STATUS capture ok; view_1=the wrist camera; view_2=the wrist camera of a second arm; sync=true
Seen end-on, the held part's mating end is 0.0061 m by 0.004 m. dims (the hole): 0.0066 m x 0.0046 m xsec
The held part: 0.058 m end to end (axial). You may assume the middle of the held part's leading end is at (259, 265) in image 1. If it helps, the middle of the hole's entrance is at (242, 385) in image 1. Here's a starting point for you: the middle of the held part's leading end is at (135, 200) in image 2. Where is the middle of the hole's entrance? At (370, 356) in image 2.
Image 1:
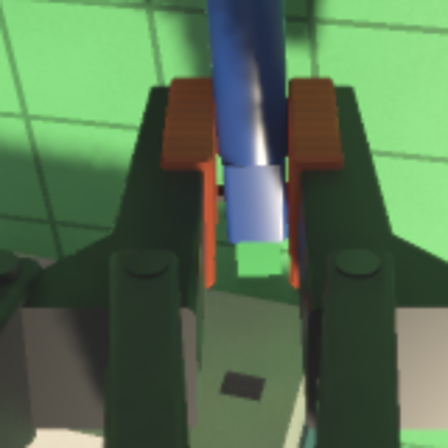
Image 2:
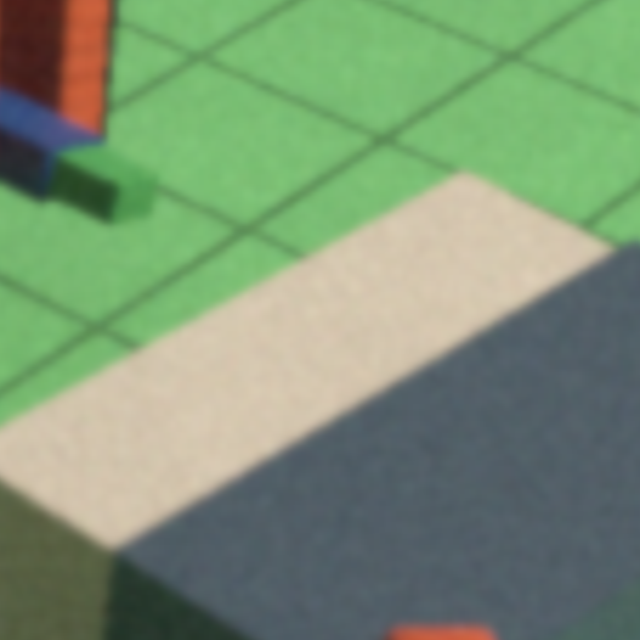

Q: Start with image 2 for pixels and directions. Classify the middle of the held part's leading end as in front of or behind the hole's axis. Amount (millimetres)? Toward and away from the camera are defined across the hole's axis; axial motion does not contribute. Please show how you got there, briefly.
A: Image 2: tip at (135, 200), hole at (370, 356)
Image 1: tip at (259, 265), hole at (242, 385)
Let g be the gap along the axis, d the offset away from image 2's camera, and s the offset downward in image 2
s ≈ -1.8 mm
In image 2 it looks 24.8 mm out along the axis: 0.89 g - 0.47 d = 24.8
In image 1 it looks 2.5 mm across the axis (right is positive): 0.91 d - 0.42 s = 2.5
Solving: g = 28.9 mm, d = 1.9 mm
So: Behind, 1.9 mm

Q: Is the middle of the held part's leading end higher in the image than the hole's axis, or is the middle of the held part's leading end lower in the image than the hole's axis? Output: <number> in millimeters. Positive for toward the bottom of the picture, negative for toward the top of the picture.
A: -1.8

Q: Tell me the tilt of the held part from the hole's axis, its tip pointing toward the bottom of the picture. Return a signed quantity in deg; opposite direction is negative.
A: -3
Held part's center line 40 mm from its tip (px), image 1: (247, 39)
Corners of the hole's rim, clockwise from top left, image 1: (226, 370), (266, 378), (259, 401), (218, 393)
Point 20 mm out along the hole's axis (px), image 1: (242, 302)
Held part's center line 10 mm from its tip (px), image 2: (49, 159)
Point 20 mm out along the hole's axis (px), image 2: (191, 255)
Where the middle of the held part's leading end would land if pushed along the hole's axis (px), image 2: (390, 343)
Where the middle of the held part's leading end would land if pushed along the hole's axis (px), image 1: (258, 389)
